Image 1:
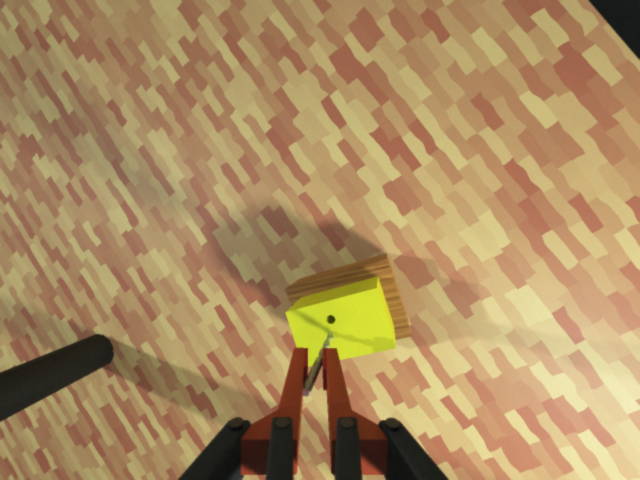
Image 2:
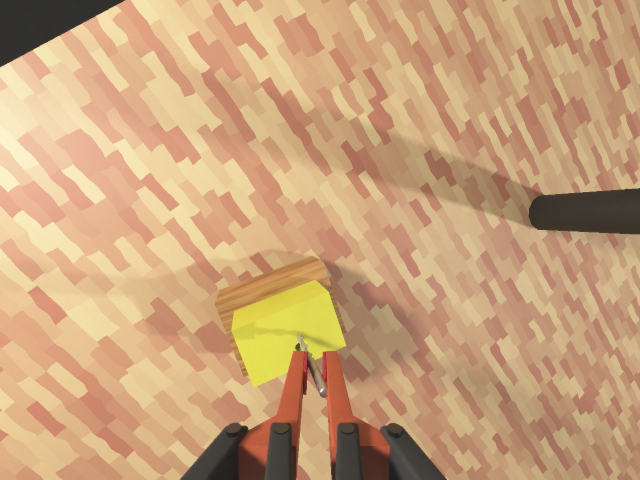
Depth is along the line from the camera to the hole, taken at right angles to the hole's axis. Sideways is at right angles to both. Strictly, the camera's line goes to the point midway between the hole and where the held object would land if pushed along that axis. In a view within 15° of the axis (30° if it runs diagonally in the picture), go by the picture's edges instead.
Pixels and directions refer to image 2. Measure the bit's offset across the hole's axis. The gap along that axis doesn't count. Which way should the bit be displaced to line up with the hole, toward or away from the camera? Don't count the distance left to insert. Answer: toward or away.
away
